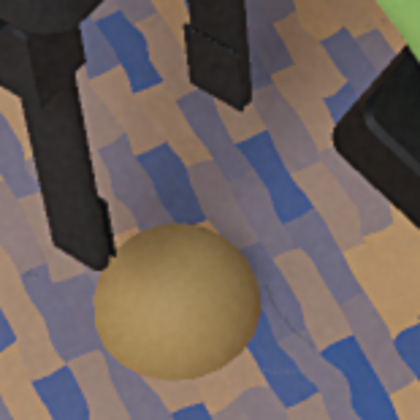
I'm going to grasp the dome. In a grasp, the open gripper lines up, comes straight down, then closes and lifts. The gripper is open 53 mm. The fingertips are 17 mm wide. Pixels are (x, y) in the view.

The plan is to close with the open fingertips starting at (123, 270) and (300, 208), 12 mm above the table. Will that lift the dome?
No
